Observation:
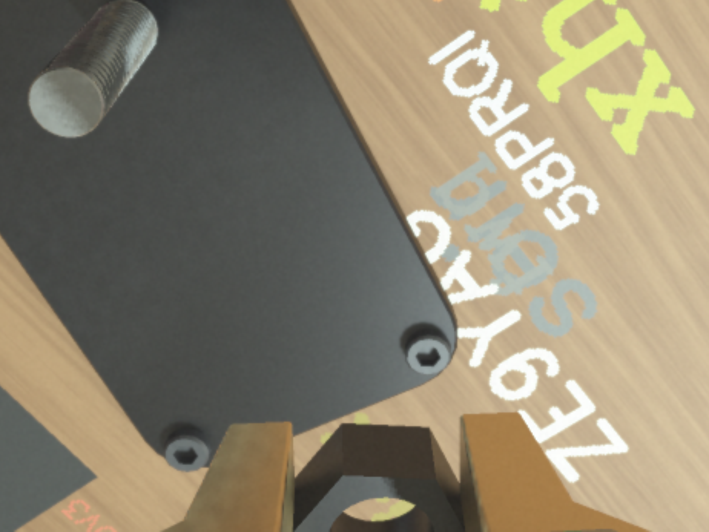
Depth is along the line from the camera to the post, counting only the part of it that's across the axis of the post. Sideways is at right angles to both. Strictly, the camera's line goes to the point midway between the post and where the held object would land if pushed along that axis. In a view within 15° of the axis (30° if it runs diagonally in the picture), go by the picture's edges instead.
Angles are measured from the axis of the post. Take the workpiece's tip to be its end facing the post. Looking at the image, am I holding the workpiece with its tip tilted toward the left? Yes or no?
Yes
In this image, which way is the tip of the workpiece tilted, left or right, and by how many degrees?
Left, 4 degrees
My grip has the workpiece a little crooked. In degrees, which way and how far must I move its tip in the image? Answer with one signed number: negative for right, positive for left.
-4°
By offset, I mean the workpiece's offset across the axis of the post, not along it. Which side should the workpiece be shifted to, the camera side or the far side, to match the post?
The camera side, 11.7 mm.
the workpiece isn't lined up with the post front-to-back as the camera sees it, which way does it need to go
forward, toward the camera
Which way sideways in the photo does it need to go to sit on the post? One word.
left
